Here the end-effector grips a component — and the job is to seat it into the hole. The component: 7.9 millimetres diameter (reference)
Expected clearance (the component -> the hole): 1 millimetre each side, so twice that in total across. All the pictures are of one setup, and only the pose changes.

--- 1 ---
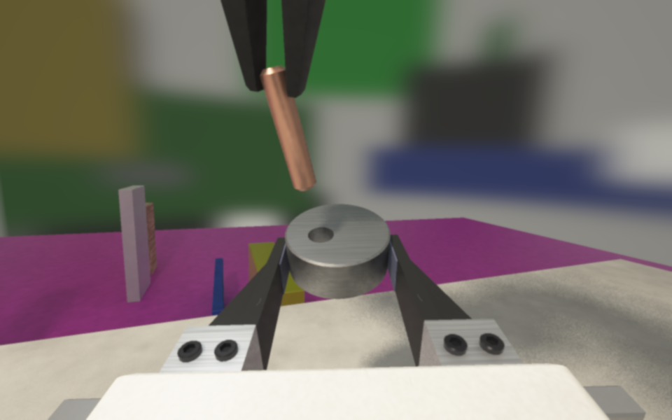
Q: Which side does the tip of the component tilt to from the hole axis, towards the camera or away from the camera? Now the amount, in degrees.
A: towards, 4.5°
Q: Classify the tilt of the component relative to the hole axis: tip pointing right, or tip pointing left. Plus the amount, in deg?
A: right, 10.2°
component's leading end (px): (306, 187)

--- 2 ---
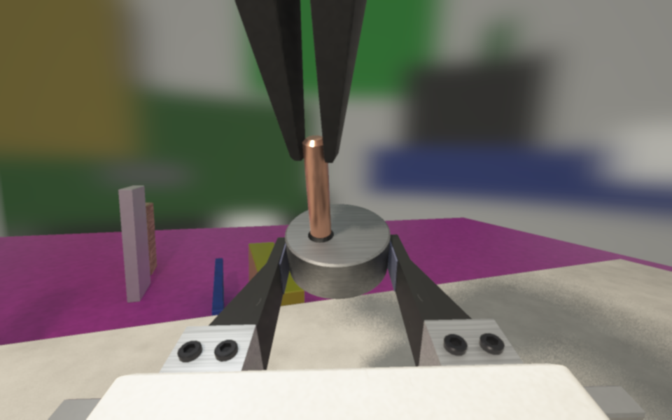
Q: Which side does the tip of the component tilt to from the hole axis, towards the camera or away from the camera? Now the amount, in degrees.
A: away, 0.1°
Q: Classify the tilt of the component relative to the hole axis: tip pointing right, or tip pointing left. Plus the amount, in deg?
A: right, 0.2°
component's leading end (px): (321, 234)

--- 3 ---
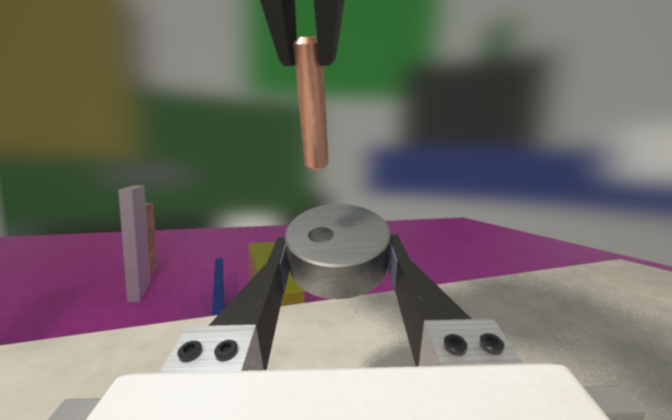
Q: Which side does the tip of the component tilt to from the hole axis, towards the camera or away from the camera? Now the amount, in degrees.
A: 0.0°
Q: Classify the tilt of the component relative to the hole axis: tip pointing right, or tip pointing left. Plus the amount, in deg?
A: right, 0.4°
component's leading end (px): (316, 167)

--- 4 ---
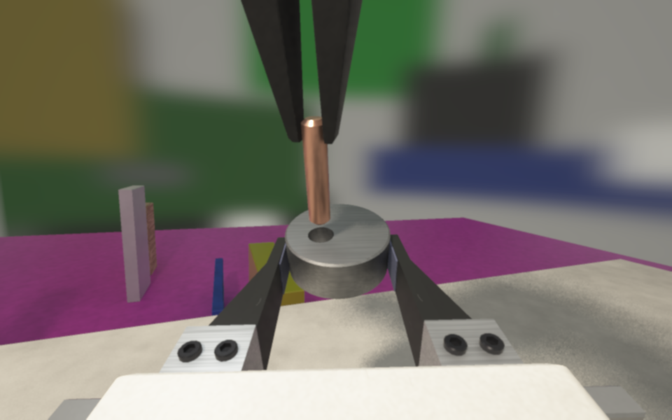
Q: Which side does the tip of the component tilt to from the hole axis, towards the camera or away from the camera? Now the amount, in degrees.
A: 0.0°
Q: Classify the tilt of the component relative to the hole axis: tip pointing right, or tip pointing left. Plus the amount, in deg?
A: 0.0°
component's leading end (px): (320, 221)
